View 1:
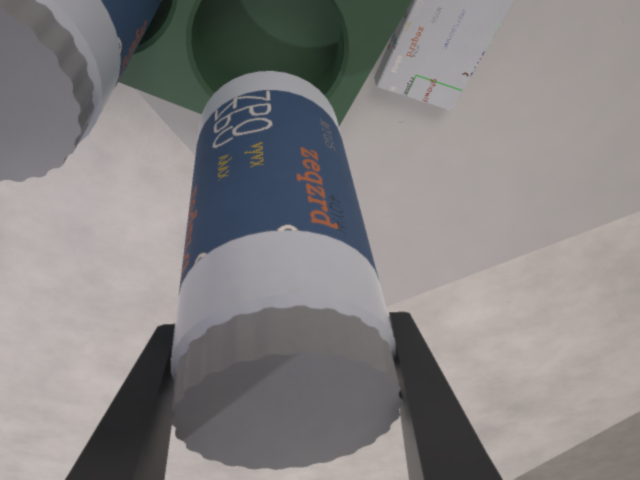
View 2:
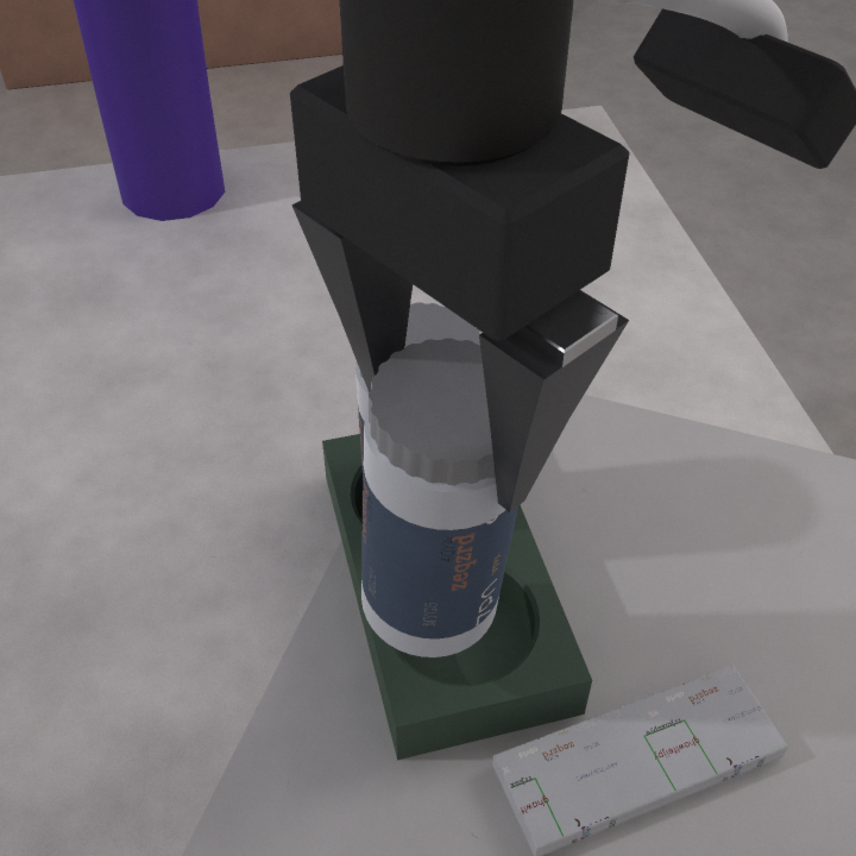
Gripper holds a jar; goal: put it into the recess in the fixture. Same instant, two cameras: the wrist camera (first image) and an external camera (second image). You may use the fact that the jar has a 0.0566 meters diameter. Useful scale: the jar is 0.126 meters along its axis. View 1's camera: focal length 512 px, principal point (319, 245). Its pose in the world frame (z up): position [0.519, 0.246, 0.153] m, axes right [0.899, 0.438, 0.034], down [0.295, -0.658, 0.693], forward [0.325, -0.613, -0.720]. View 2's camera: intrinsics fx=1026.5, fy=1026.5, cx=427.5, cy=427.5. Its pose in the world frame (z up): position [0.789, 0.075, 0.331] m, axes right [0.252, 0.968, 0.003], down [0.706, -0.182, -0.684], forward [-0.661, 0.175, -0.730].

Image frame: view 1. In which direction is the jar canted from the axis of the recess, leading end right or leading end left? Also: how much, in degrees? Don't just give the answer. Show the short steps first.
Leading end at (269, 134)
50 mm back along its center line: (275, 212)
If it were straight, that would be at (264, 213)
The difference has a component of 10.7 px right
At about 2.95 px/mm, that's 10.7 / 2.95 = 3.6 mm
Its rear end leans asin(3.6 / 50) = 4° that way, so its leading end points left
=> 4 degrees left

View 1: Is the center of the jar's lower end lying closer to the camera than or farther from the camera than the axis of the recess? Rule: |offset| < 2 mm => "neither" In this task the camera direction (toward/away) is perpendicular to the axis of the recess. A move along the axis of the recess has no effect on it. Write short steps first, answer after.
View 1: leading end at (269, 134), recess at (268, 51)
View 2: leading end at (429, 598), recess at (462, 616)
Let g be the gap along the axis, d the offset away from view 1's camera, and s the offset to the right in view 1
s ≈ 3.2 mm
In view 1 it looks 31.8 mm out along the axis: 0.4 g + 0.92 d - 0.02 s = 31.8
In view 2 it looks 6.7 mm out along the axis: 0.54 g - 0.5 d - 0.68 s = 6.7
Solving: g = 34.6 mm, d = 19.6 mm
=> farther

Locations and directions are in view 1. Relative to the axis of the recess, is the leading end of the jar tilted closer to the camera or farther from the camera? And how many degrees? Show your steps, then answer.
If it were straight, the jar would be seen about 32° from end-on
It's seen about 31° from end-on
Its rear end leans 32 - 31 = 1° closer to the camera, so its leading end points farther from the camera
=> 1 degree farther

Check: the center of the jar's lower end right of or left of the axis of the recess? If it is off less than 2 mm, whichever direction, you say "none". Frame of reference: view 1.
right
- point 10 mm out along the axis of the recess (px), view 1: (267, 61)
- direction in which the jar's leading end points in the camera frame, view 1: [-0.11, -0.68, 0.72]
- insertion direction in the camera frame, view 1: [-0.03, -0.69, 0.72]
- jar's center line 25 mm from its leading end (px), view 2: (432, 565)
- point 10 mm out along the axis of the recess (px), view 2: (462, 604)
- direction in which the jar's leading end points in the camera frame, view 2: [-0.06, 0.64, 0.76]
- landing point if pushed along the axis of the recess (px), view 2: (428, 642)
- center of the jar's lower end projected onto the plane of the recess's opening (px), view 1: (272, 94)

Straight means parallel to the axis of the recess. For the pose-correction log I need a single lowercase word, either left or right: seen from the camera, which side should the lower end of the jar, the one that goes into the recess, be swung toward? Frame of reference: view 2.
right

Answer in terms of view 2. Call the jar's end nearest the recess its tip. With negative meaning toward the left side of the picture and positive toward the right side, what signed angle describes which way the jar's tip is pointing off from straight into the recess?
-3°

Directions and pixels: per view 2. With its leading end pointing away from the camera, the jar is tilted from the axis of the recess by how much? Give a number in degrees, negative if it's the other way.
3

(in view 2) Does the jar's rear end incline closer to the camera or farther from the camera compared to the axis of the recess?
closer

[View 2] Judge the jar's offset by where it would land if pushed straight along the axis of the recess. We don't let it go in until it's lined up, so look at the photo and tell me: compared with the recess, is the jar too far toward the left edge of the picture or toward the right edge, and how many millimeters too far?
Toward the left edge, 14.5 mm

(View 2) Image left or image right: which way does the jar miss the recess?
Image left
